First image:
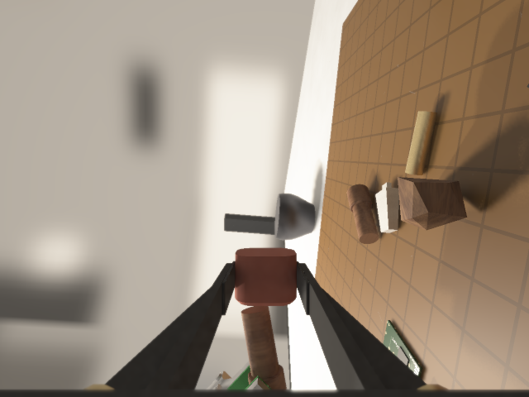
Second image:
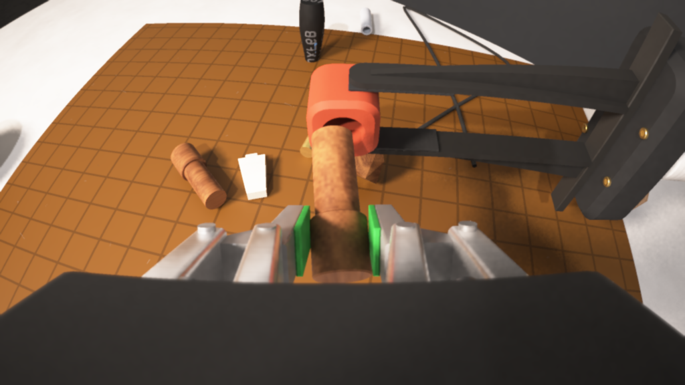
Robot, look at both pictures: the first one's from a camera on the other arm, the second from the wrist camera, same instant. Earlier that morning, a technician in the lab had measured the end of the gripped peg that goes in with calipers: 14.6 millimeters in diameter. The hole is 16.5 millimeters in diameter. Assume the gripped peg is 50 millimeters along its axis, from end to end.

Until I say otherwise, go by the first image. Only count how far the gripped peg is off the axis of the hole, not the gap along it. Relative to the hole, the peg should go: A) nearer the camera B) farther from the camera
A

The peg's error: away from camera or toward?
Away from the camera.

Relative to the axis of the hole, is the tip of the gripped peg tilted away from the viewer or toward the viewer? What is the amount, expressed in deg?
6° away

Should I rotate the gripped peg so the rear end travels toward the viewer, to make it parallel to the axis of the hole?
No

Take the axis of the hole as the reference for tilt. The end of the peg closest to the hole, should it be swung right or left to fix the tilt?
It should be swung right.

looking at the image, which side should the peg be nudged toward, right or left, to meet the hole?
right

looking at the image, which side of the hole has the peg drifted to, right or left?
left

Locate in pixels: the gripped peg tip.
(254, 309)

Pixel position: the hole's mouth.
(264, 298)

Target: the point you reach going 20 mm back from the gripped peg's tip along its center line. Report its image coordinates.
(261, 349)

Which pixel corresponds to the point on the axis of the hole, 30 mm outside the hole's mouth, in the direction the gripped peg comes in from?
(264, 358)

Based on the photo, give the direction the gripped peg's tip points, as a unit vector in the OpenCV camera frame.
[-0.18, -0.98, 0.11]

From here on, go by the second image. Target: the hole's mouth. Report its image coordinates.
(343, 132)

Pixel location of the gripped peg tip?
(332, 137)

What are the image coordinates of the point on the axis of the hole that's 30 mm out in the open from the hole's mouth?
(341, 200)

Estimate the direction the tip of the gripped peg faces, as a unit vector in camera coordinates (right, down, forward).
[-0.08, -0.92, 0.39]

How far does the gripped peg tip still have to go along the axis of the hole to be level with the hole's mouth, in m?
0.007 m

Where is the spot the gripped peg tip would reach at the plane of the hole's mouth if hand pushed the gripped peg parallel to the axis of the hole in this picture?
(332, 123)

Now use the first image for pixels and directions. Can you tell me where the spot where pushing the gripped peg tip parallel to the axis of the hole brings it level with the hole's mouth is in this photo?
(254, 296)

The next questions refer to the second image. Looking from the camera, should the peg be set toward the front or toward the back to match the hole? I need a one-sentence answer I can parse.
It should be set toward the back.

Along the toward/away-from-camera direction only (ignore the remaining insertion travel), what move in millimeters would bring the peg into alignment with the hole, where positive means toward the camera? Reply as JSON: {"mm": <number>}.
{"mm": -5}

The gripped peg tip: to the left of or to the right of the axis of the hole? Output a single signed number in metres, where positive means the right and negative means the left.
-0.004

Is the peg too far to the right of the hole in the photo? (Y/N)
N
